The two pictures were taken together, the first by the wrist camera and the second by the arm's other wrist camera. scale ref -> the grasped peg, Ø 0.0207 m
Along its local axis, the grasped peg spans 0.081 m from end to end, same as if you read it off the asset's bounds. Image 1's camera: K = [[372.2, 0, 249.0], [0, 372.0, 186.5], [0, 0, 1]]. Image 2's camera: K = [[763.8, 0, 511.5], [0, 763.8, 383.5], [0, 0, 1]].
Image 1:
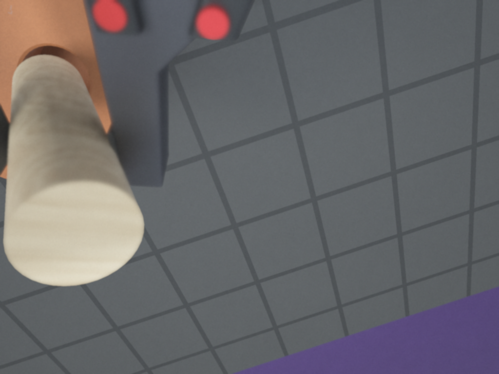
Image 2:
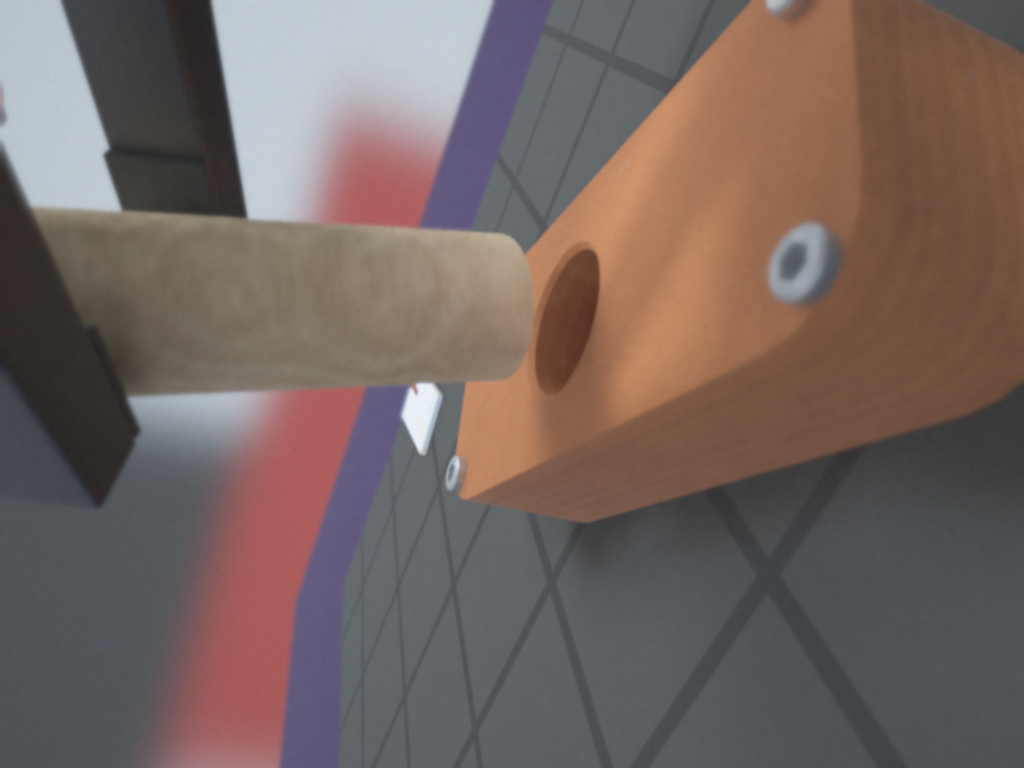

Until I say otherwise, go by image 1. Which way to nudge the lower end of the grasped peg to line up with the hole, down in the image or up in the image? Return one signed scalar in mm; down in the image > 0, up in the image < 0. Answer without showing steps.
0

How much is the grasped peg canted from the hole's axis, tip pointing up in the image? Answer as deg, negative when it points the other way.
+3

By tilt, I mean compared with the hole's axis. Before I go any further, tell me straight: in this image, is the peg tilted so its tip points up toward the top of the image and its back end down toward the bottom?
Yes

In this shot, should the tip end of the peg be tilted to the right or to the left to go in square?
It should be tilted to the right.

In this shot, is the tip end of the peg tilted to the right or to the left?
It's tilted to the left.

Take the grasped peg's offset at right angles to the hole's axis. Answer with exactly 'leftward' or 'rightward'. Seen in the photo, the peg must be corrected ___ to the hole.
leftward

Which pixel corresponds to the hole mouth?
[55, 79]

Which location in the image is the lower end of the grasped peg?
[50, 87]

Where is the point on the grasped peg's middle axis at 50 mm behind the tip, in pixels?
[63, 154]

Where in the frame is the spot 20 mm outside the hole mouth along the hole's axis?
[35, 96]

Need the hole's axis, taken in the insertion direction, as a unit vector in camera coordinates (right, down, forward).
[-0.15, -0.50, 0.85]

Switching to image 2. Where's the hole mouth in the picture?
[560, 320]

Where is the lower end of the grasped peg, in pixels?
[497, 307]

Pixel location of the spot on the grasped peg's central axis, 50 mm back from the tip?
[96, 305]

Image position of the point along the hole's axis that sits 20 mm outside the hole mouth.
[431, 283]

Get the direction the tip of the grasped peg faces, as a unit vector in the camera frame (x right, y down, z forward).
[0.87, -0.04, 0.48]

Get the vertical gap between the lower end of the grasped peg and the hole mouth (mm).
10 mm

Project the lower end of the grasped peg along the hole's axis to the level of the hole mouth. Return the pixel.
[561, 326]

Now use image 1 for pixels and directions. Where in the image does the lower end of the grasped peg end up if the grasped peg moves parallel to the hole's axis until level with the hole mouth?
[59, 80]

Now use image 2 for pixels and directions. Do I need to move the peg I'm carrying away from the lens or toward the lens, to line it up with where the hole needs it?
I need to move it away from the lens.

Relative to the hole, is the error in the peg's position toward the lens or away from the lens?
Toward the lens
